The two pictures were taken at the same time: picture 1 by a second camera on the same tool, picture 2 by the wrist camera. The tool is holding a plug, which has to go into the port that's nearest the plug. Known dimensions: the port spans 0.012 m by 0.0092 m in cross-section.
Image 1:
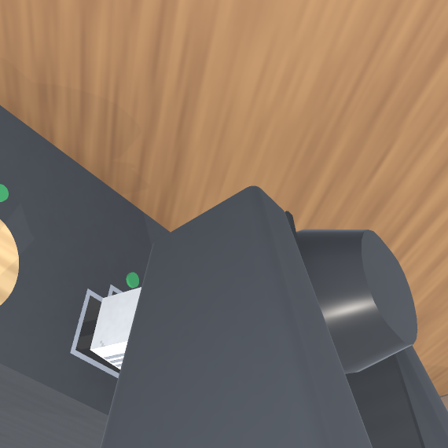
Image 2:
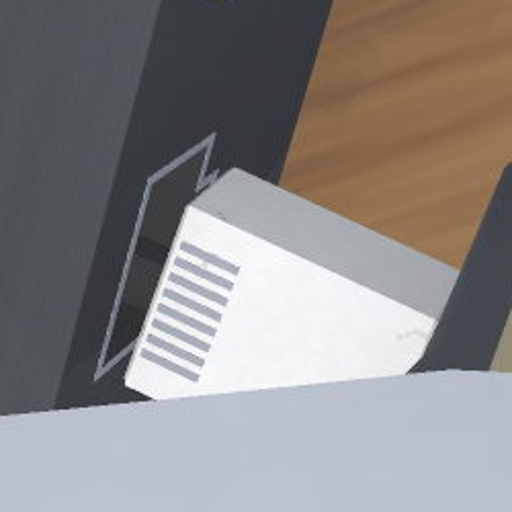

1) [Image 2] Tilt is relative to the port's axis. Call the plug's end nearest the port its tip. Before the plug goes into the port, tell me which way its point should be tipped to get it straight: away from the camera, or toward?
Away

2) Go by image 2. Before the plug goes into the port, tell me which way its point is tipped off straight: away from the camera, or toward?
Toward
